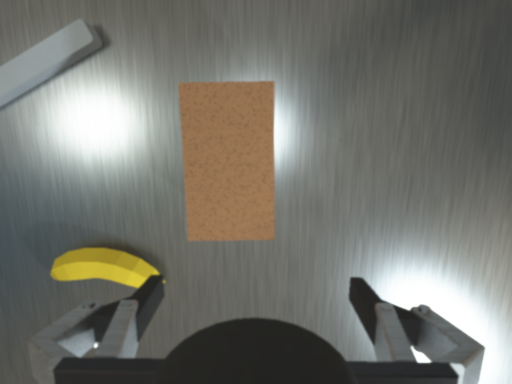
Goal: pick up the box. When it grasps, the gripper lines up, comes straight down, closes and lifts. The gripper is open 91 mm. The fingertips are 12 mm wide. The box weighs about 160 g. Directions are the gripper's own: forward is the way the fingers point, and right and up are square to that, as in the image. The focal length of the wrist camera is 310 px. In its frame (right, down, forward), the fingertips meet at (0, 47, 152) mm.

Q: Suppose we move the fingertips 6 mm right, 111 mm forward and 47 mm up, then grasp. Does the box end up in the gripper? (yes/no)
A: no
